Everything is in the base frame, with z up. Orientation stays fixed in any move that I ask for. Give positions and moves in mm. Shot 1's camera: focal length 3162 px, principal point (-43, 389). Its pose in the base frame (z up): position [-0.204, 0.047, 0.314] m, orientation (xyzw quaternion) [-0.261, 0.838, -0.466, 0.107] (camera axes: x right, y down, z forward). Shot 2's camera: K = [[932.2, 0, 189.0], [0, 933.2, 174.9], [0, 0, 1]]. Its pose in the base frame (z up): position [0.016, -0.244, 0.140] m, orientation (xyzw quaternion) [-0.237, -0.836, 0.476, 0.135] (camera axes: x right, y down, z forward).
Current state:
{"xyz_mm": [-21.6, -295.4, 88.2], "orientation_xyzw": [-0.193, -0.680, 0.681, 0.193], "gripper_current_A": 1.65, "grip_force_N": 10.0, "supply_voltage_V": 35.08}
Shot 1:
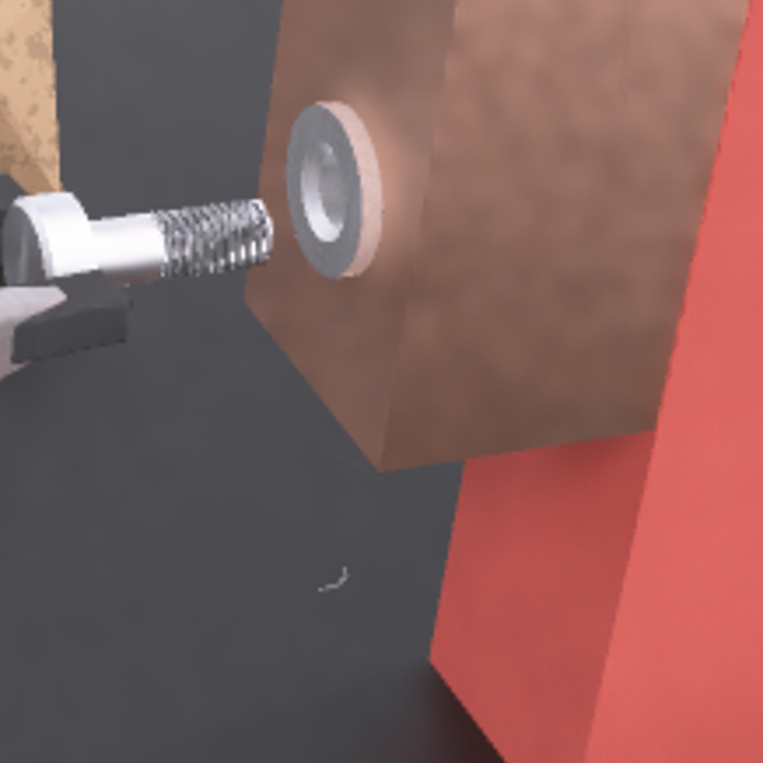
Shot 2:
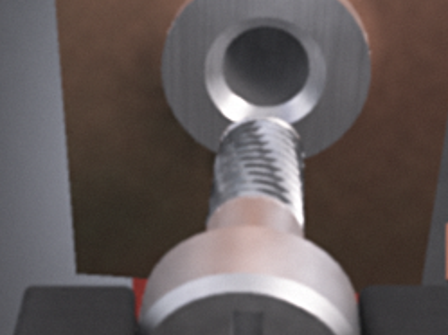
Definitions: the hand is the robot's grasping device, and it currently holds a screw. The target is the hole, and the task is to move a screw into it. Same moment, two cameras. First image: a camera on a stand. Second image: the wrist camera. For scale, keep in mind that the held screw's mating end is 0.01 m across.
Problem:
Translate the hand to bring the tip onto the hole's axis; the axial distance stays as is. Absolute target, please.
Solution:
[-21.5, -295.5, 93.5]
